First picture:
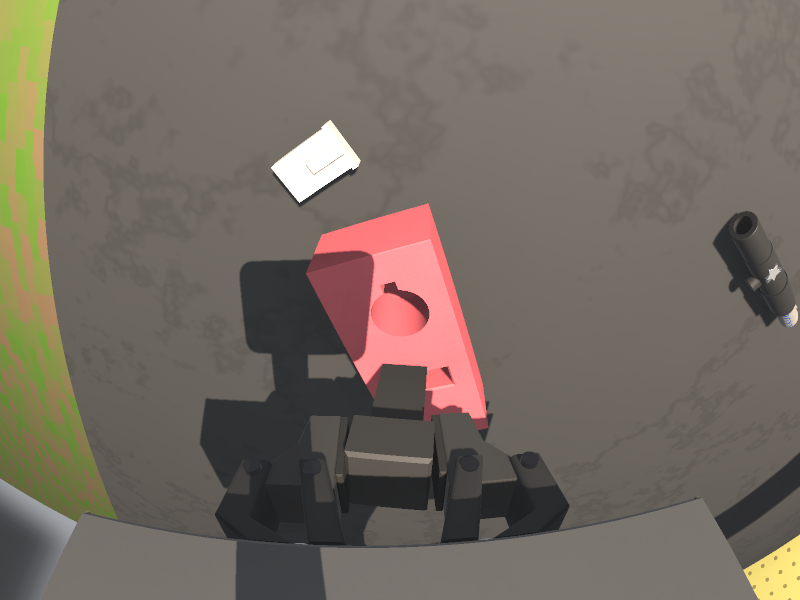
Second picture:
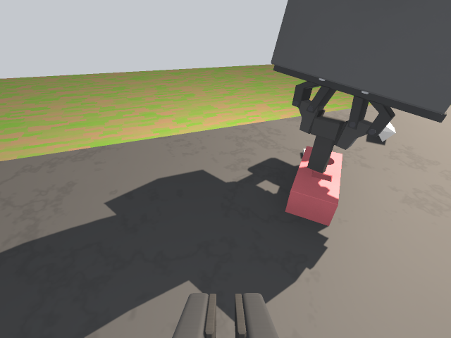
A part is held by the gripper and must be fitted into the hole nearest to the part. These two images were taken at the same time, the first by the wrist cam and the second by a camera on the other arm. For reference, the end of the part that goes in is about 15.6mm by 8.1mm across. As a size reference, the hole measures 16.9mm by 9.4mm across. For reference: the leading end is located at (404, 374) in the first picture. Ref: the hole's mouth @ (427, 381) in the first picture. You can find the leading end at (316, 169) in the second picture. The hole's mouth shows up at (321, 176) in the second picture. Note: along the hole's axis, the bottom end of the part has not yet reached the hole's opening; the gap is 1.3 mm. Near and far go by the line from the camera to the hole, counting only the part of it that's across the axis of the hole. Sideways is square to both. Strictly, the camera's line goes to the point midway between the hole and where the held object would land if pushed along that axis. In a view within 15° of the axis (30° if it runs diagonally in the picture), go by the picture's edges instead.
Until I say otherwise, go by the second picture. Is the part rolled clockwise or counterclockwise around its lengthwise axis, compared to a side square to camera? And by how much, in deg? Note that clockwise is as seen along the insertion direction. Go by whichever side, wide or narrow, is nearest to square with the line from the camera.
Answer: Clockwise, 17.1°
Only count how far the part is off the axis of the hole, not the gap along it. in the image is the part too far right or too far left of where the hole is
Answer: too far left
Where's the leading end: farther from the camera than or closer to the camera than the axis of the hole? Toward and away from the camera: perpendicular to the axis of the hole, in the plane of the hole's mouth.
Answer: Farther
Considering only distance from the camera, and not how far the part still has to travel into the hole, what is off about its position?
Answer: It is too far from the camera
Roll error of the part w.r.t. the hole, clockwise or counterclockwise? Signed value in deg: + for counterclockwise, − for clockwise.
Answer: -18.8
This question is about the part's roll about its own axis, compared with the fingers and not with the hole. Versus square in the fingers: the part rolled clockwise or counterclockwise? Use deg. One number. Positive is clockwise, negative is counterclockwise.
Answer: 1.5
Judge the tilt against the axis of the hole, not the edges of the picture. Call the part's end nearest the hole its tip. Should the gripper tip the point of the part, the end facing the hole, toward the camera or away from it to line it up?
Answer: Away from it
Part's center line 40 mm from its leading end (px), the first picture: (391, 458)
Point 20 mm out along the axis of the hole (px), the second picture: (328, 158)
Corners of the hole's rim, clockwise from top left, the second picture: (313, 171), (331, 175), (330, 181), (312, 176)
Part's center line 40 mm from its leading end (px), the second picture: (328, 129)
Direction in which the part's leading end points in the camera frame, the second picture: [-0.11, 0.90, 0.43]
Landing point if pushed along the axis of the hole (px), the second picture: (315, 170)
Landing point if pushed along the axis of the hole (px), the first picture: (404, 371)
